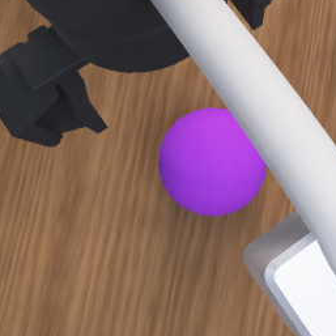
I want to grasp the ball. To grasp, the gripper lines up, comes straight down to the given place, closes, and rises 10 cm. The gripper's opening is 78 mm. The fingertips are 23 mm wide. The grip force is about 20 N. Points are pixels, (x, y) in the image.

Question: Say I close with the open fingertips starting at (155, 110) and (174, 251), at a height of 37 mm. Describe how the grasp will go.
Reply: It slips out as the fingers close.
